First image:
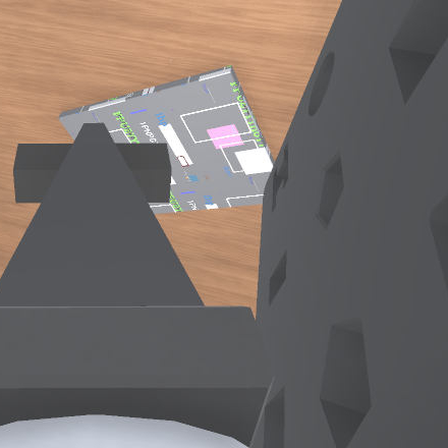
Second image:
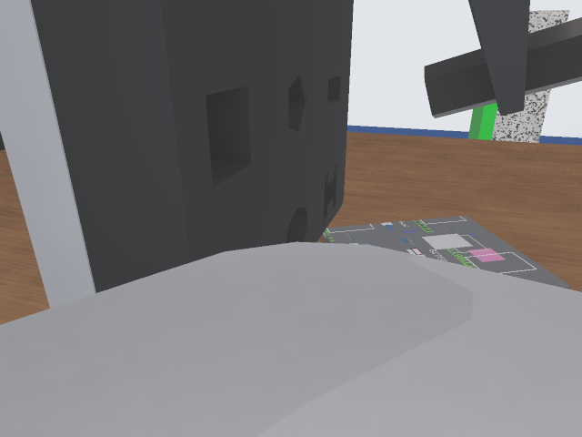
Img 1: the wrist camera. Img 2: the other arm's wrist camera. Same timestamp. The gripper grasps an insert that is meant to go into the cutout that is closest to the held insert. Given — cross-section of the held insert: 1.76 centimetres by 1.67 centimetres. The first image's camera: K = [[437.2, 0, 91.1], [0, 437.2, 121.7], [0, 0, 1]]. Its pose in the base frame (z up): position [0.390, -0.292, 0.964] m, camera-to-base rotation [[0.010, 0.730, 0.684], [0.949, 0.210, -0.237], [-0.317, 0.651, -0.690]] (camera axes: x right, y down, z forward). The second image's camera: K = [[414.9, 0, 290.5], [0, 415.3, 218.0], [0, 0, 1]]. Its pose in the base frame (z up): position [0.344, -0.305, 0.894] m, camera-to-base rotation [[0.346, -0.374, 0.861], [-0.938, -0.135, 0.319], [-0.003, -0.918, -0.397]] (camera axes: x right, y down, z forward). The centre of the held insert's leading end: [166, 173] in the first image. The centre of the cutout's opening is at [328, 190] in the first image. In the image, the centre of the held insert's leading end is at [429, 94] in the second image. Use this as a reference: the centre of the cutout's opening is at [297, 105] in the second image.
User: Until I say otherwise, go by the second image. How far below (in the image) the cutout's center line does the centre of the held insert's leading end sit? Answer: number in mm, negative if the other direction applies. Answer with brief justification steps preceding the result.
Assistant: Tip at [429, 94], cutout at [297, 105]
Gap along the axis ≈ 44.5 mm
Pushed straight in, it lands at [300, 89]
Its miss has a component of 16.5 px toward the top of the picture
Scale that way ≈ 2.89 px/mm
Offset = 16.5 / 2.89 = 5.7 mm
Answer: -5.7
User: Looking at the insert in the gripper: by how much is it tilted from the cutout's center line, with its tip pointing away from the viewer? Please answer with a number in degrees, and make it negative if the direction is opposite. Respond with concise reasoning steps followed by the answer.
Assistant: If it were straight, the insert would be seen about 88° from end-on
It's seen about 86° from end-on
Its back end leans 88 - 86 = 2° toward the viewer, so its tip points away from the viewer
Answer: 2
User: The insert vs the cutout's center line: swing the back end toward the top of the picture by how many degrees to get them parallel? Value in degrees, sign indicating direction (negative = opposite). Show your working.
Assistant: Tip at [429, 94]
30 mm back along its center line: [533, 65]
If it were straight, that would be at [532, 98]
The difference has a component of 33.5 px toward the top of the picture
At about 3.57 px/mm, that's 33.5 / 3.57 = 9.4 mm
Its back end leans asin(9.4 / 30) = 18° that way, so its tip points toward the bottom of the picture
Answer: -18
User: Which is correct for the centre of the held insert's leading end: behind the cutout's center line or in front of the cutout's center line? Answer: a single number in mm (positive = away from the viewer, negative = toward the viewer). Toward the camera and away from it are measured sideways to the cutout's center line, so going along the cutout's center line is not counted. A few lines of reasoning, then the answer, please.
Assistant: The second image: tip at [429, 94], cutout at [297, 105]
The first image: tip at [166, 173], cutout at [328, 190]
Let g be the gap along the axis, d the offset away from the second image's camera, and s the offset downward in the second image
s ≈ -5.7 mm
In the second image it looks 42.8 mm out along the axis: 0.94 g + 0.33 d + 0.01 s = 42.8
In the first image it looks 6.0 mm across the axis (down is positive): 0.59 d - 0.81 s = 6.0
Solving: g = 44.8 mm, d = 2.3 mm
Answer: 2.3
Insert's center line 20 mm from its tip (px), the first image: [99, 173]
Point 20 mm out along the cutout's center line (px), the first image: [254, 173]
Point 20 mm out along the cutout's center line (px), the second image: [352, 108]
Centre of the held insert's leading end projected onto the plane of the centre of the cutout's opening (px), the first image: [325, 211]
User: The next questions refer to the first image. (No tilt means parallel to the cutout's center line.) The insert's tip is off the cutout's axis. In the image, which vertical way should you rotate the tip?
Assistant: Down
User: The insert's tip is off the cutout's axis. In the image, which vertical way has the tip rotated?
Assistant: Up
